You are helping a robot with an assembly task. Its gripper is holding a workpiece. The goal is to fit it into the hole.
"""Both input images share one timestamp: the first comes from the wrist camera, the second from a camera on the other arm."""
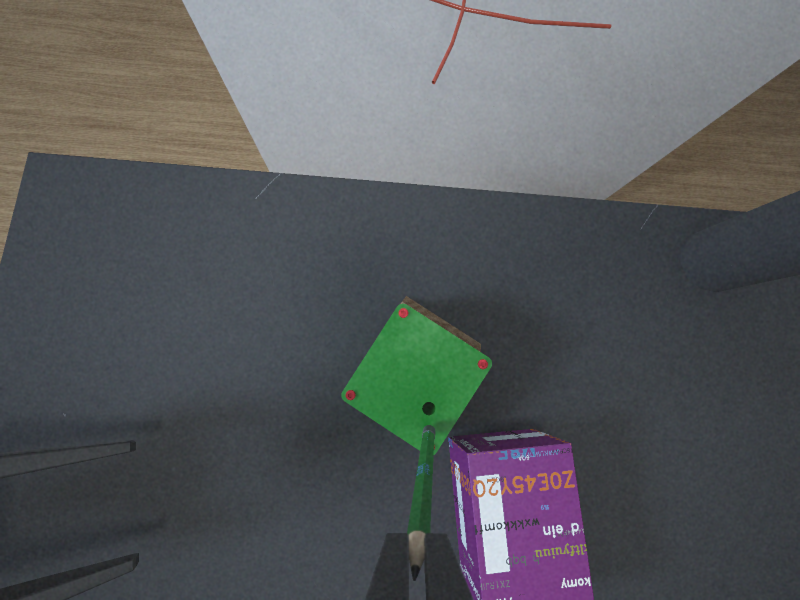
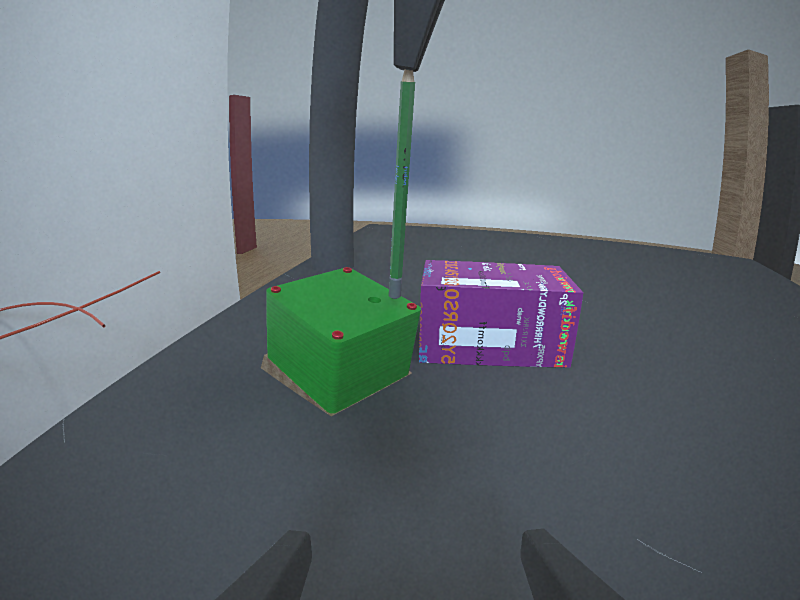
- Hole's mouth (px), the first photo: [428, 408]
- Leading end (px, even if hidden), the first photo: [429, 430]
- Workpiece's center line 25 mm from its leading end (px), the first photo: [428, 442]
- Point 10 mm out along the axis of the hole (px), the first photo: [429, 413]
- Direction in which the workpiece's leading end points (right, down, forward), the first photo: [0.10, 0.10, 0.99]
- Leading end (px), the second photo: [394, 296]
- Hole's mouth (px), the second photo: [374, 299]
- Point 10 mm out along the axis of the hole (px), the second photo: [376, 285]
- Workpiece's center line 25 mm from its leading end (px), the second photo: [396, 259]
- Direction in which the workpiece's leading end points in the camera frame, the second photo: [-0.06, 0.86, 0.51]
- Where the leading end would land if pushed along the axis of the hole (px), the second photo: [393, 304]
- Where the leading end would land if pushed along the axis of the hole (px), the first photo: [428, 428]

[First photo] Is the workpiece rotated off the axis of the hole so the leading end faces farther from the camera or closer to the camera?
Farther

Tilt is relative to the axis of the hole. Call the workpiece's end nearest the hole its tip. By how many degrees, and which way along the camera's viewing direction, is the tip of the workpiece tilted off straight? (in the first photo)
5° away from the camera

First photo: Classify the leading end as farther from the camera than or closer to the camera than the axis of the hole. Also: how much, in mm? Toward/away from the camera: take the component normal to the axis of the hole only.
11.8 mm farther

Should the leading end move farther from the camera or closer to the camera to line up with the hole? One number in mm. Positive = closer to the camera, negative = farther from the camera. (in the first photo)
11.8

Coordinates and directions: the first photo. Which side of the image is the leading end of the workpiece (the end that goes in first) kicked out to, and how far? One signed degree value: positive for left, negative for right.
-4°

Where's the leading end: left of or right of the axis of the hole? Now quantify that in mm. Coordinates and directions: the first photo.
2.3 mm left

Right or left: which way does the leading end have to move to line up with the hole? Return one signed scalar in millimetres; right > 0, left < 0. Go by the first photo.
2.3
